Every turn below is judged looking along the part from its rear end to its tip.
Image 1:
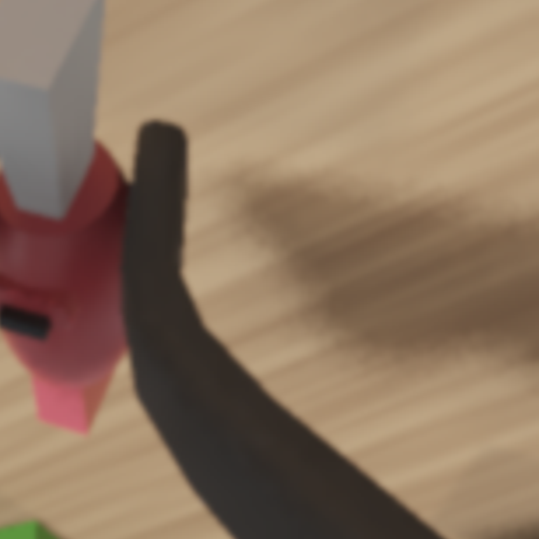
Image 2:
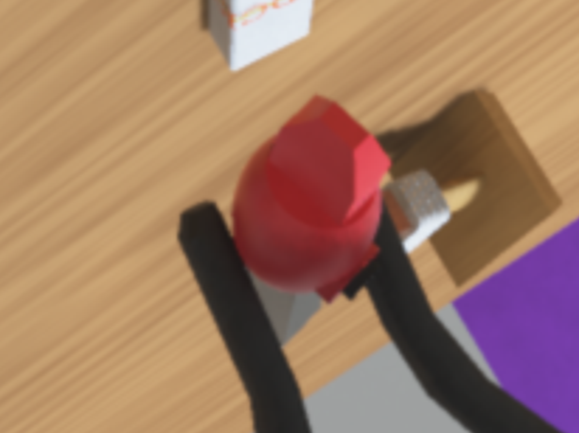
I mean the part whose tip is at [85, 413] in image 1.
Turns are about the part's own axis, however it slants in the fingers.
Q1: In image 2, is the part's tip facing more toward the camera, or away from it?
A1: Toward
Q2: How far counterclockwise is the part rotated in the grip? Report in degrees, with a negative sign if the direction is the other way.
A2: -18
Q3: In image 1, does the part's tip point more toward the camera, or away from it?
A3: Away
